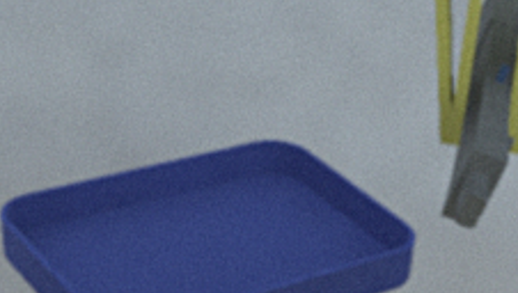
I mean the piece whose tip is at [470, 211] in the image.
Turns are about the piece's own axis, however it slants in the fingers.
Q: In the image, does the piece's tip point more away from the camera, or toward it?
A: toward
